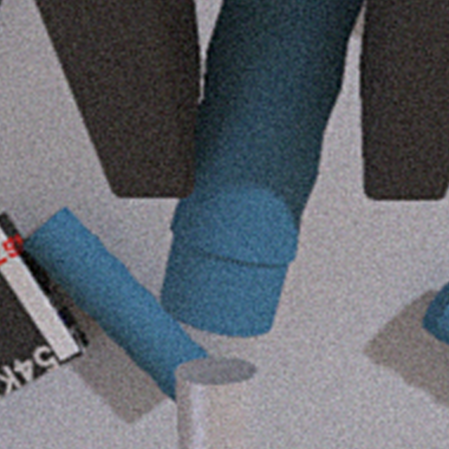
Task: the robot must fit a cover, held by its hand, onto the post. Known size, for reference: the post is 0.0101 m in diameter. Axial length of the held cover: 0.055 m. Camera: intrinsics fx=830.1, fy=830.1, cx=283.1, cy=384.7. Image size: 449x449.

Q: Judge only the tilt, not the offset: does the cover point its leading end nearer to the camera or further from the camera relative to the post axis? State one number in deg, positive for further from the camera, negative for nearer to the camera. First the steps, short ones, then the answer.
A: If it were straight, the cover would be seen about 74° from end-on
It's seen about 70° from end-on
Its rear end leans 74 - 70 = 4° nearer to the camera, so its leading end points further from the camera
=> 4
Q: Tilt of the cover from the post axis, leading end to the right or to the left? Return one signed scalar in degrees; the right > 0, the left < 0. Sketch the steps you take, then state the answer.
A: Leading end at (216, 313)
30 mm back along its center line: (274, 69)
If it were straight, that would be at (210, 60)
The difference has a component of 63.2 px to the right
At about 8.83 px/mm, that's 63.2 / 8.83 = 7.2 mm
Its rear end leans asin(7.2 / 30) = 14° that way, so its leading end points to the left
=> -14
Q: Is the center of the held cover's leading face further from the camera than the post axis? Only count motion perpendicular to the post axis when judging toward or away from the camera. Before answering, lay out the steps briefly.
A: Leading end at (216, 313), post at (216, 370)
Gap along the axis ≈ 5.6 mm
Pushed straight on, it lands at (216, 355)
Its miss has a component of 15.4 px further from the camera
Scale that way ≈ 2.65 px/mm
Offset = 15.4 / 2.65 = 5.8 mm
=> Yes
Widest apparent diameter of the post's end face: 82 px
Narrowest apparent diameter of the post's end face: 28 px
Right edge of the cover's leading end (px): (271, 325)
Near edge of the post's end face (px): (216, 385)
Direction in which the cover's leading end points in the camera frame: [-0.25, 0.88, 0.39]
